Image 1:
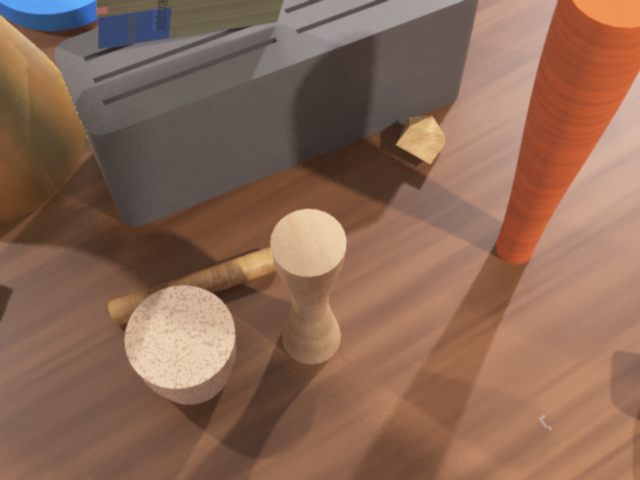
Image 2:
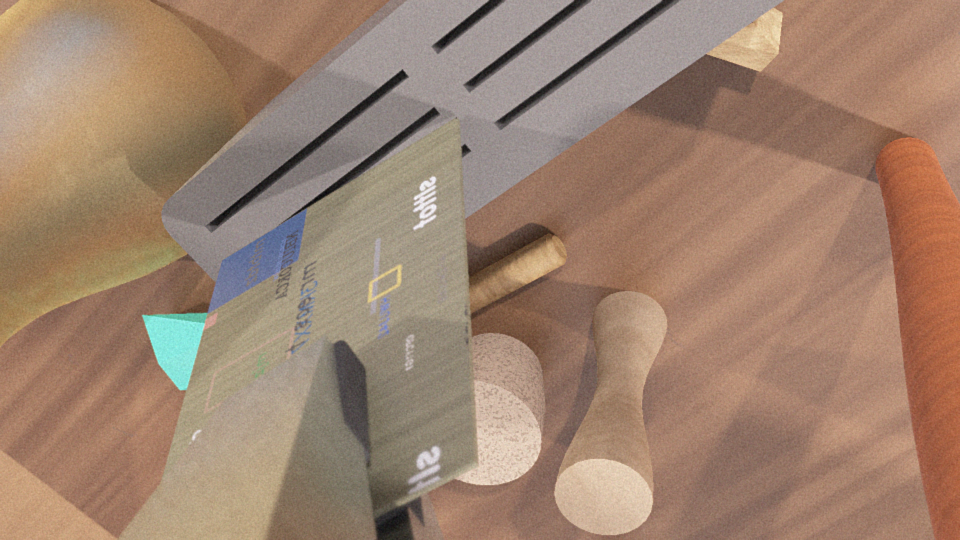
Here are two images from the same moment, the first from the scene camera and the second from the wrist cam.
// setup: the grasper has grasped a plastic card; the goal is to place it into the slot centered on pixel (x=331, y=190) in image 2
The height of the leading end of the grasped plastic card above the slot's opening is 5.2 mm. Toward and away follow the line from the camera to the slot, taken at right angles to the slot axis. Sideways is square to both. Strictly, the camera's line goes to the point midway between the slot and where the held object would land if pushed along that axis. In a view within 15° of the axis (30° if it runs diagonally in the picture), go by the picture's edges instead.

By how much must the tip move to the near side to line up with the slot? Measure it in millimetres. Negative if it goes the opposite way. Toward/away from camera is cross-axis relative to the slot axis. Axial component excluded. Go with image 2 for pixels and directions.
-3.5
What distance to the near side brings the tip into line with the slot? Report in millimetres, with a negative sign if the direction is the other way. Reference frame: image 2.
-3.5
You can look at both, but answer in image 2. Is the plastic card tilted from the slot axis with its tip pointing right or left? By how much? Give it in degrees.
14 deg left
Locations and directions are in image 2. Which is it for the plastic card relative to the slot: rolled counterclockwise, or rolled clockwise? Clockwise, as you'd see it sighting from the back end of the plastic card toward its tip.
clockwise
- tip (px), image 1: (189, 34)
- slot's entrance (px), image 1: (180, 49)
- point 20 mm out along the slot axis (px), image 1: (171, 4)
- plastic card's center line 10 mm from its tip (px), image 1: (192, 16)
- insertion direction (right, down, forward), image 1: [-0.01, 0.45, 0.89]
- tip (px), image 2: (336, 192)
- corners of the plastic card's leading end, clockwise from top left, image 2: (228, 255), (450, 120), (453, 123), (231, 259)
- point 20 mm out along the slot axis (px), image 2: (295, 238)
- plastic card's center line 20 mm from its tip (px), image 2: (328, 252)
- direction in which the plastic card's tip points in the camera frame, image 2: [-0.04, -0.57, 0.82]
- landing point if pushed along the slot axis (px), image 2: (345, 180)
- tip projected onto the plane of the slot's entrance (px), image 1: (192, 45)
